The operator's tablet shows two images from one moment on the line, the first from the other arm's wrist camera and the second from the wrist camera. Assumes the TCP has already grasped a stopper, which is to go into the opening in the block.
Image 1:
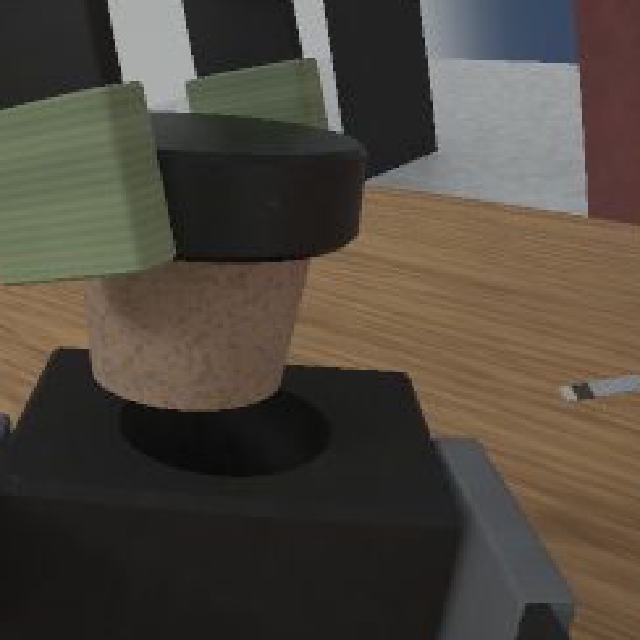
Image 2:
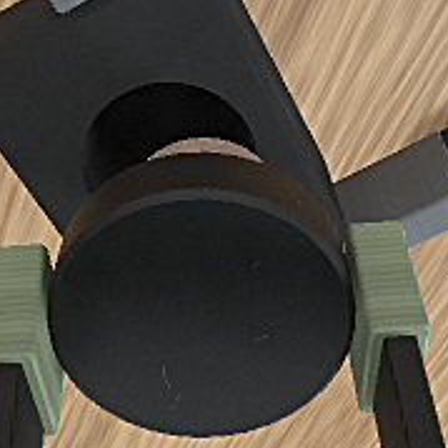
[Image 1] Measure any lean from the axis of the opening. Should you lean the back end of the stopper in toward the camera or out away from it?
toward
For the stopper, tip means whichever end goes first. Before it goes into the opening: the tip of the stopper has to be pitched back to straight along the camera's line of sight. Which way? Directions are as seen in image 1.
Away from the lens
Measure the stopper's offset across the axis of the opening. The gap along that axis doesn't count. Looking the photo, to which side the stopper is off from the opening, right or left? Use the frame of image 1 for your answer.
Left
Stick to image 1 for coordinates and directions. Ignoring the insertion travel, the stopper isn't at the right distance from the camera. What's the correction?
Move it farther from the camera.
